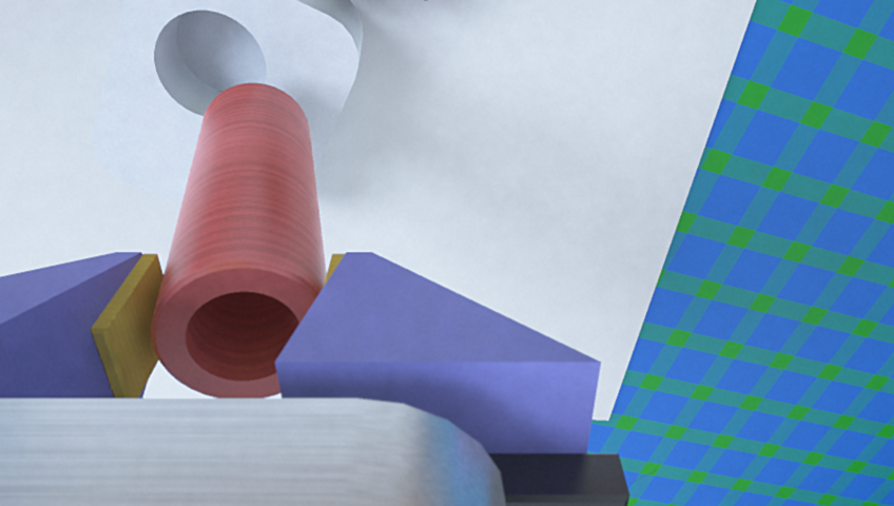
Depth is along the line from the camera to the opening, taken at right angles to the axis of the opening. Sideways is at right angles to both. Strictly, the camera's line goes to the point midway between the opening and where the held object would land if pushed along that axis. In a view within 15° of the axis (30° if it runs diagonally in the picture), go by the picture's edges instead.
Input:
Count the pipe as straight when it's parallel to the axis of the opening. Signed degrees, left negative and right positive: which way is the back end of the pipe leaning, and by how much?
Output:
+6.5°
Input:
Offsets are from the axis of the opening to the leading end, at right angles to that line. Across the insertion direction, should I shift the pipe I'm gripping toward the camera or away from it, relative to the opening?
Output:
I should shift it toward the camera.
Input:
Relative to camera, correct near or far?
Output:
Near
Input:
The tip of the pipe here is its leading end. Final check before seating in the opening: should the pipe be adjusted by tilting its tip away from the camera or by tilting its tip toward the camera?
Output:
It should be adjusted by tilting its tip 5.3° toward the camera.
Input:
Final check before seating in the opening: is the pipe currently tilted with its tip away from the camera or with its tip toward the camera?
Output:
It is tilted with its tip 5.3° away from the camera.
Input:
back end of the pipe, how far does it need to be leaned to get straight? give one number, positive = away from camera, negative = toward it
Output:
+5.3°
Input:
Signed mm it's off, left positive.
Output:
-17.6 mm
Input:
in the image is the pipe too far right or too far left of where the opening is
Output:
too far right
